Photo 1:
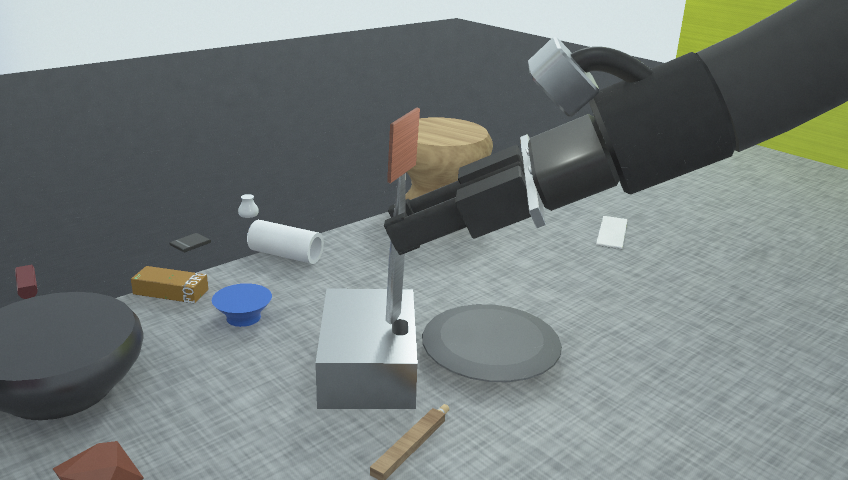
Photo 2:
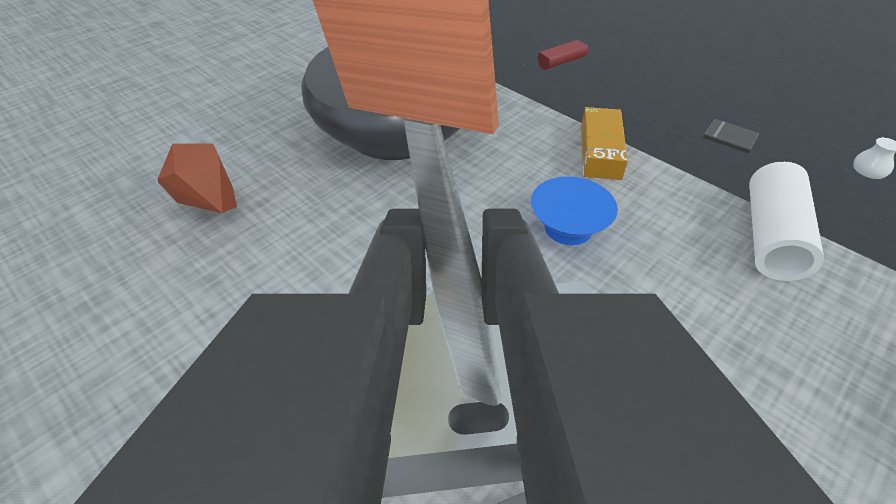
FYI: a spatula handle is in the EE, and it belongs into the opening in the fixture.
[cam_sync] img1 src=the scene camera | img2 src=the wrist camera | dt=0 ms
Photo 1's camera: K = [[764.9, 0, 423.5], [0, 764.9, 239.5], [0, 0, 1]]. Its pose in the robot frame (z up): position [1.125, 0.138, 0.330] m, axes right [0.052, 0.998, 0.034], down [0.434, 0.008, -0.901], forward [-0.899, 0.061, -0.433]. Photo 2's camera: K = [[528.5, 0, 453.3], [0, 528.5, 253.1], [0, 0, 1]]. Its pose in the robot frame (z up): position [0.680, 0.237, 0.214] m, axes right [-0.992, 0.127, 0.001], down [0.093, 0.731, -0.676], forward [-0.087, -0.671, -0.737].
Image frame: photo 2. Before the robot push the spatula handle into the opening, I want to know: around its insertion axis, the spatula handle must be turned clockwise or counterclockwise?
Counterclockwise
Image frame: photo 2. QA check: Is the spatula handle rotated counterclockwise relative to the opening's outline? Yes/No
No
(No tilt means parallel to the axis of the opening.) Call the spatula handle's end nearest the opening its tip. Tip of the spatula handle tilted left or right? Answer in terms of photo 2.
Right
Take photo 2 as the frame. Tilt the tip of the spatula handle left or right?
Left
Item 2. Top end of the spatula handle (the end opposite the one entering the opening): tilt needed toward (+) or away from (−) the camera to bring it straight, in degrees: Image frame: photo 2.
-4°
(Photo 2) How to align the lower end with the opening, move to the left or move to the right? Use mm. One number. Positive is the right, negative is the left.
-0.7
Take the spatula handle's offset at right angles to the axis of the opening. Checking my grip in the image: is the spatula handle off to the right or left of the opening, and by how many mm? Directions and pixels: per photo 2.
Right, 0.7 mm
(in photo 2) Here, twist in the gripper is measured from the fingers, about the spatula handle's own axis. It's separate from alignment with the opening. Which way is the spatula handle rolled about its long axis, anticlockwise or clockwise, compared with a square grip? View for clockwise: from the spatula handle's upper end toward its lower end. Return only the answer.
clockwise
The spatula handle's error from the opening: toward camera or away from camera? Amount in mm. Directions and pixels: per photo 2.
Away from camera, 5.5 mm.
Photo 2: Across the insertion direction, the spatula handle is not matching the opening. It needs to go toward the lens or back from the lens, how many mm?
Toward the lens, 5.5 mm.
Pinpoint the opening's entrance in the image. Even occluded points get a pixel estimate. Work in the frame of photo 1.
(400, 327)
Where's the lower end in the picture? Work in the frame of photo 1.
(393, 320)
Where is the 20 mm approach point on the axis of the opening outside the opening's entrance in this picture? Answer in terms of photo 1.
(400, 302)
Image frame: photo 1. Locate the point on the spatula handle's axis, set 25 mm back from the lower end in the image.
(394, 292)
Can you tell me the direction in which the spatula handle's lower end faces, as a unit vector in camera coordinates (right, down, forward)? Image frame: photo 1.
[-0.07, 0.83, 0.55]
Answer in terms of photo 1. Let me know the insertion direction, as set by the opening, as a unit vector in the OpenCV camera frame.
[-0.03, 0.90, 0.43]
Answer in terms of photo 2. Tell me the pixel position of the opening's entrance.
(478, 417)
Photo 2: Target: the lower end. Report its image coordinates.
(482, 397)
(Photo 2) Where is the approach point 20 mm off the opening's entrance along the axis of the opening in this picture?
(480, 389)
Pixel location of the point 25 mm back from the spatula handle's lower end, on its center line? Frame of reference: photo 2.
(474, 363)
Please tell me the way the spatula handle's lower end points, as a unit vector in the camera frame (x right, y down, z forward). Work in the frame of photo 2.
[0.14, 0.64, 0.76]
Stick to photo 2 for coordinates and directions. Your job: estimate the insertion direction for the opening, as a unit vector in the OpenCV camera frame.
[0.00, 0.68, 0.74]
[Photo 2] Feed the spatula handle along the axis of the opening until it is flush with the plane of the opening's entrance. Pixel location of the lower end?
(481, 403)
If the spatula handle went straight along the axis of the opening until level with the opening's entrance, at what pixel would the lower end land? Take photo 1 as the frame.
(392, 325)
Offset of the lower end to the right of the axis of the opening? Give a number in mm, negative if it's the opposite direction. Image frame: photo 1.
-5.2
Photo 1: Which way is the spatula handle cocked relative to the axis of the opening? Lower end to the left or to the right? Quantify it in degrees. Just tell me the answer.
left, 2°
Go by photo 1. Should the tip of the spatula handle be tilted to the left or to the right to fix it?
The tip should be tilted to the right.
